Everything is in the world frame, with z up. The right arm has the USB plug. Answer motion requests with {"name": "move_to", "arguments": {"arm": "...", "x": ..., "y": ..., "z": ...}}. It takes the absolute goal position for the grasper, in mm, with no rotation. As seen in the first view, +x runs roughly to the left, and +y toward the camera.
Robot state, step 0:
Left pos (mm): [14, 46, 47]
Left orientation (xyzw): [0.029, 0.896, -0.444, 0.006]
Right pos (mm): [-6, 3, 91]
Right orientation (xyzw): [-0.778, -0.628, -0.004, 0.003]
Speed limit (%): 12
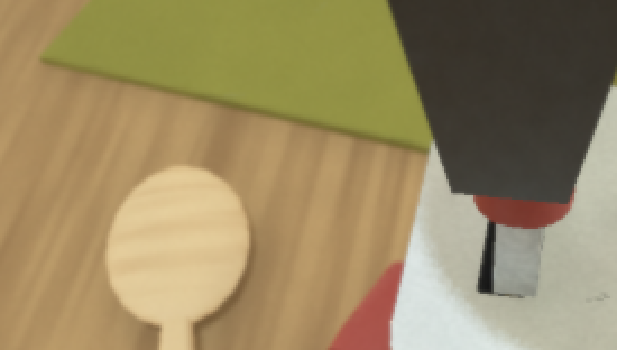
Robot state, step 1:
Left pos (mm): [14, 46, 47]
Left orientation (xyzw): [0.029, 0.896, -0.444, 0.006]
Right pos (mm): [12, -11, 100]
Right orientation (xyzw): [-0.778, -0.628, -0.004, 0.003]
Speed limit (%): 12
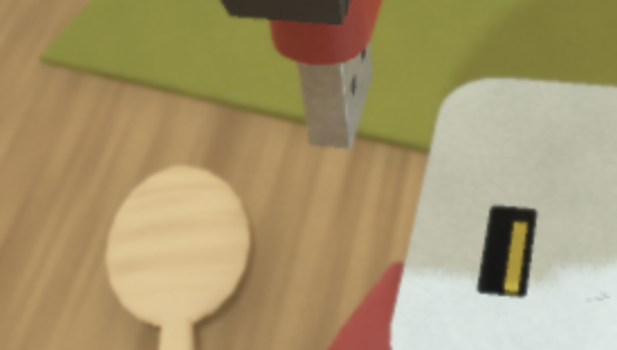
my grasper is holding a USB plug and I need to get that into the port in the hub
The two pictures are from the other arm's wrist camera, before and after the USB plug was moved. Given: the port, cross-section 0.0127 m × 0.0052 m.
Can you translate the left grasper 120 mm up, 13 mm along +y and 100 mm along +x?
{"name": "move_to", "arguments": {"arm": "left", "x": 114, "y": 59, "z": 167}}

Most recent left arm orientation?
[0.029, 0.896, -0.444, 0.006]
